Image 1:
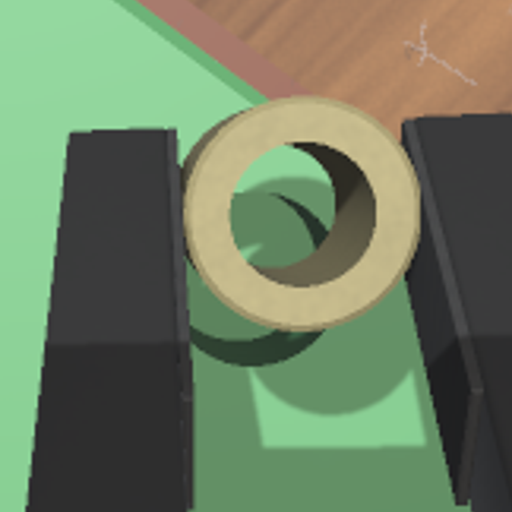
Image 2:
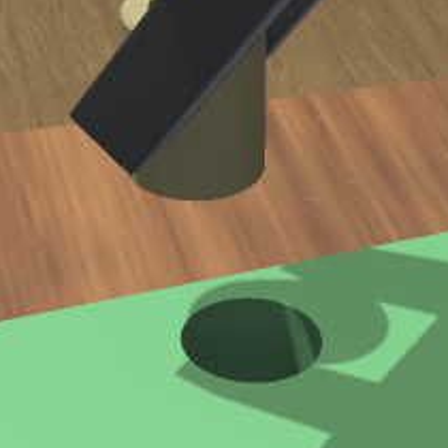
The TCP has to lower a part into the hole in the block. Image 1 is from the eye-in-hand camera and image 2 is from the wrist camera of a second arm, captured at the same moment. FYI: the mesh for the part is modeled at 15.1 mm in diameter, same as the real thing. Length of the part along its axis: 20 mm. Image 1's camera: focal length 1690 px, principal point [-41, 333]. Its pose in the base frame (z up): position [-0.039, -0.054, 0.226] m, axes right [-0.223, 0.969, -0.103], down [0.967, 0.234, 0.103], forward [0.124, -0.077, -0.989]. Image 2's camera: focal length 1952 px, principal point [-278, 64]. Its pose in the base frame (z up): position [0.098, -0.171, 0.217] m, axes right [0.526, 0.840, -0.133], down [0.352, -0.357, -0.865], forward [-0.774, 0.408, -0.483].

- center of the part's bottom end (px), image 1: [273, 206]
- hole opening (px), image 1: [252, 279]
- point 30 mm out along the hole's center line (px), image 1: [281, 309]
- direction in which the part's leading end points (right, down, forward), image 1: [0.09, -0.10, 0.99]
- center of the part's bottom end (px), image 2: [194, 163]
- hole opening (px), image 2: [250, 339]
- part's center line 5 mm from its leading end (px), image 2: [193, 124]
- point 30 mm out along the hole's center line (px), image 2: [250, 113]
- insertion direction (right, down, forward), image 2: [0.13, 0.87, 0.48]
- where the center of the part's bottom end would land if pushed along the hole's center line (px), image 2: [197, 317]
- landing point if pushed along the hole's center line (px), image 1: [253, 199]

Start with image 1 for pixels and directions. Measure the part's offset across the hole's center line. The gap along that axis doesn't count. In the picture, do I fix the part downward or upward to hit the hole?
Fix it downward in the picture.

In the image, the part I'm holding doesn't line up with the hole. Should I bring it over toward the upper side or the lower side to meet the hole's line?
lower

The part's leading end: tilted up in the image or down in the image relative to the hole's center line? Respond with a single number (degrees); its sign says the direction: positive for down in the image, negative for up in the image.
0

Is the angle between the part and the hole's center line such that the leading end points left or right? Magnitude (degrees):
1 degree left
